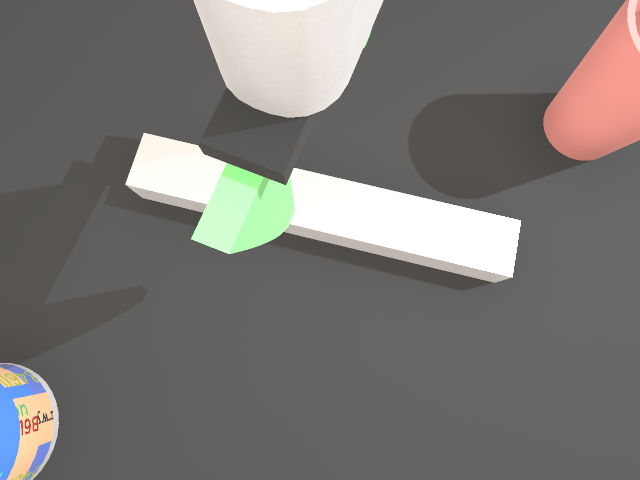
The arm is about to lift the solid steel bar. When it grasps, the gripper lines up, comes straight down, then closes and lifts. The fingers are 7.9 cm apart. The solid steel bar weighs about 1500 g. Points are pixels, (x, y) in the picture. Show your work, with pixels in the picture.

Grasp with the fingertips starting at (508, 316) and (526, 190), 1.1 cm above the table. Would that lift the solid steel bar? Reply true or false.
Way in: clear.
Between the pads: nothing. They close 0.3 cm to the side of it.
Answer: false
